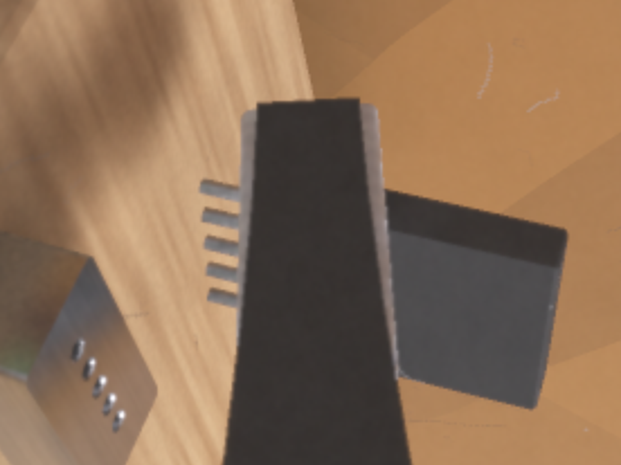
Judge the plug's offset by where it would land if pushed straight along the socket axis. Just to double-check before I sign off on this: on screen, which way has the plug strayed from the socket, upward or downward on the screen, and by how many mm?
Upward, 14.6 mm
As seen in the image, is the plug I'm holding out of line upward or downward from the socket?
upward
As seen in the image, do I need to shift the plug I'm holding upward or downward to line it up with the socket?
downward
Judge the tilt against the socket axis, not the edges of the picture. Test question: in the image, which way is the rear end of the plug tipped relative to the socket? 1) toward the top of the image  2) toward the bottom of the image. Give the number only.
1
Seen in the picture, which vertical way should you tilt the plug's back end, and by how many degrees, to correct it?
Down, 2°
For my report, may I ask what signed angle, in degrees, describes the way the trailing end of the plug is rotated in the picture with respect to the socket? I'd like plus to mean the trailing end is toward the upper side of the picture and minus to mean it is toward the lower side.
+2°
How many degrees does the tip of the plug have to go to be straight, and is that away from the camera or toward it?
4°, away from the camera
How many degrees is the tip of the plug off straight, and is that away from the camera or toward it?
4°, toward the camera
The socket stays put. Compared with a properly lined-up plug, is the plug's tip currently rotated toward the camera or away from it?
The tip is rotated 4° toward the camera.
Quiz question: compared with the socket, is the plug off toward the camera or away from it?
Away from it
